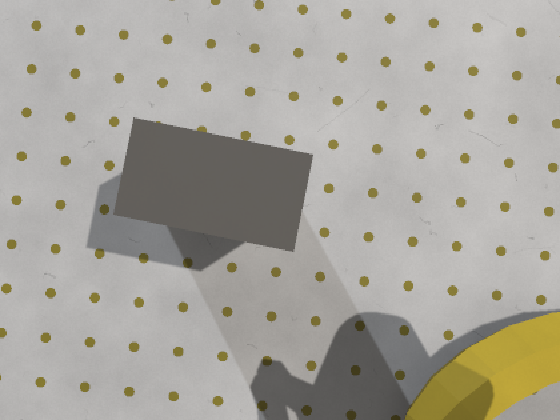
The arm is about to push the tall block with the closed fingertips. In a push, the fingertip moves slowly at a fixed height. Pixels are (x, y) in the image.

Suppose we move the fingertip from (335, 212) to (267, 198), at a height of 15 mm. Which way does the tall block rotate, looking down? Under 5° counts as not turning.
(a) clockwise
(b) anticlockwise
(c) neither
c
